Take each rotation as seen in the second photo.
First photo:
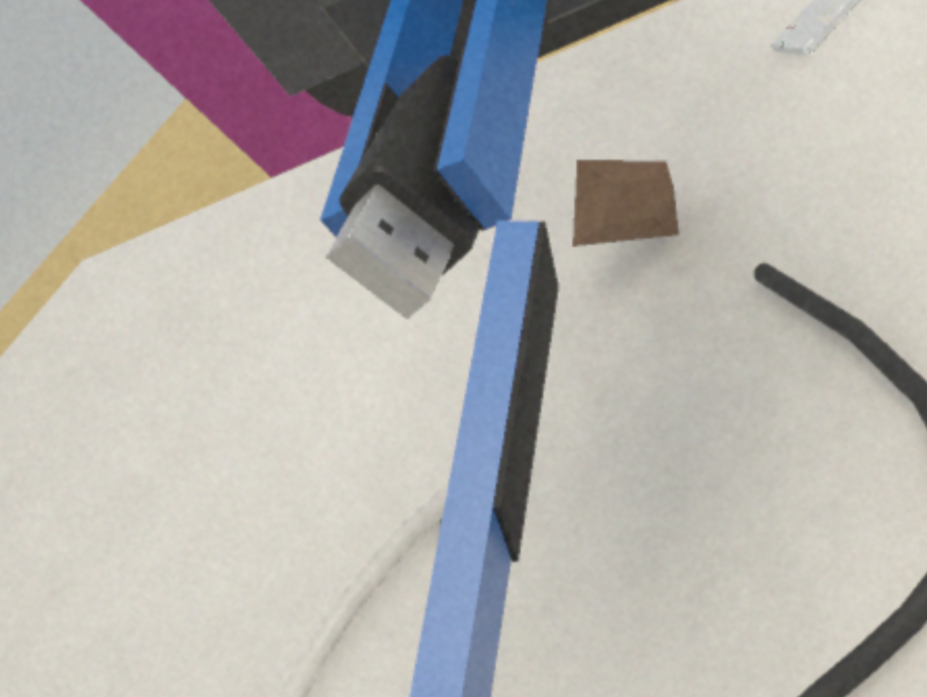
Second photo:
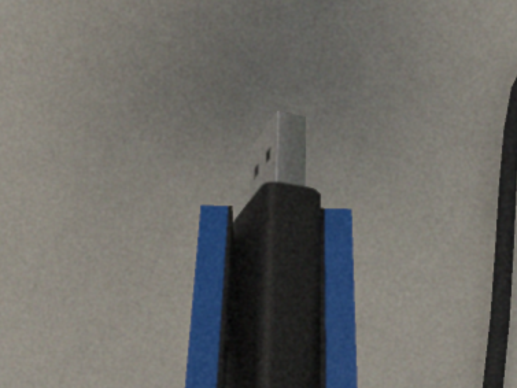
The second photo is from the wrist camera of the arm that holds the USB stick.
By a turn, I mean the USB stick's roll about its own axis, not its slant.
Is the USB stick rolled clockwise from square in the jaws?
yes
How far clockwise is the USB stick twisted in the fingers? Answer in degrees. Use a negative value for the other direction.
19
